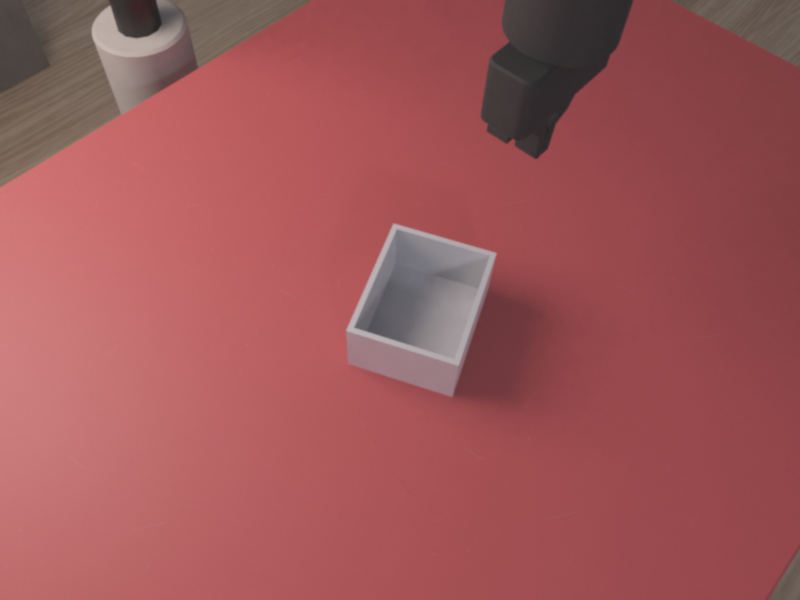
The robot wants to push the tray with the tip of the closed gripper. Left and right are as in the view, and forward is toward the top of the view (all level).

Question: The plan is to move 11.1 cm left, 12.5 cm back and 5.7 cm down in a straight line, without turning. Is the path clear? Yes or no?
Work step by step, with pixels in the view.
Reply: Path of the gripper's tip: [531, 146] to [364, 344]
Height above the table: 12.2 cm to 6.5 cm
Nothing is in the way.
Answer: Yes
